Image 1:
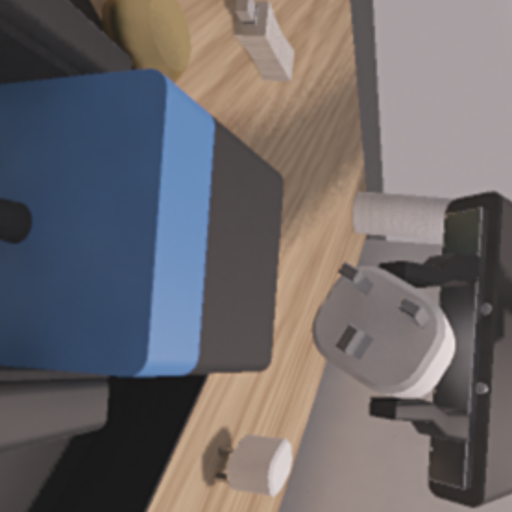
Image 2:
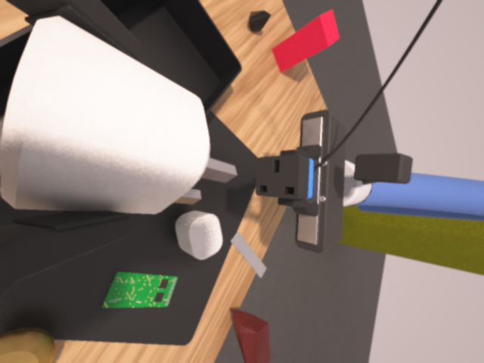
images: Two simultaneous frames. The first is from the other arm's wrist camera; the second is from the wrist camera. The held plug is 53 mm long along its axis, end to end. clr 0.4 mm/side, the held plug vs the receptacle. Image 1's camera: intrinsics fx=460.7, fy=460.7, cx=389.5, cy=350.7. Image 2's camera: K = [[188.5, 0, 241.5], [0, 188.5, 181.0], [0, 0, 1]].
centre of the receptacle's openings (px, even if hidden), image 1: (175, 269)
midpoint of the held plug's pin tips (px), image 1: (361, 316)
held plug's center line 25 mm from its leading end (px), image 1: (381, 332)
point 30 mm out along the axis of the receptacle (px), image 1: (270, 296)
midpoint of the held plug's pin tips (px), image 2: (209, 167)
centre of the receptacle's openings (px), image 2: (275, 176)
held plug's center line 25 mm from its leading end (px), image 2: (149, 150)
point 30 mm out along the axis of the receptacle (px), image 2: (248, 173)
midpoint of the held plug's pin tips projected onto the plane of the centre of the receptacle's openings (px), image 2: (286, 176)
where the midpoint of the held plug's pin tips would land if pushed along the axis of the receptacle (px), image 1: (226, 270)
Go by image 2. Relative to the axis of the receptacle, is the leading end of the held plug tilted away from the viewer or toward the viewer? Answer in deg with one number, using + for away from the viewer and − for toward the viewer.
-1
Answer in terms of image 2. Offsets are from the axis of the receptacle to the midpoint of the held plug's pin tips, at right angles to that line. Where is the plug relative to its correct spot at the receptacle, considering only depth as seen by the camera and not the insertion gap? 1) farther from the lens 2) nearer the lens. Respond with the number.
2
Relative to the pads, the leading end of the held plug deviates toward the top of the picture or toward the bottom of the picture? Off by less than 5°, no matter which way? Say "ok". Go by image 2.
down
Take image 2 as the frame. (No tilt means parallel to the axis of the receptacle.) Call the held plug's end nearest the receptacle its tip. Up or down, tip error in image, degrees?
Down 7°
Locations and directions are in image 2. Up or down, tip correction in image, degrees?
Up 7°
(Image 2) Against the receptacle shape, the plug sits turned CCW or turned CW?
CCW
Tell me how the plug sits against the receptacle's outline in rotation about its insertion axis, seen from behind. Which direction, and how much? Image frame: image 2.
Counterclockwise, 28 degrees
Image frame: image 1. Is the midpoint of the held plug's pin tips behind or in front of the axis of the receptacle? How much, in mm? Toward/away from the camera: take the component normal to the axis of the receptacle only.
8.8 mm in front
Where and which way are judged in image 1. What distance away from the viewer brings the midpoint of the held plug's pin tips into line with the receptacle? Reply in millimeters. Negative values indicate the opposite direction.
+8.8
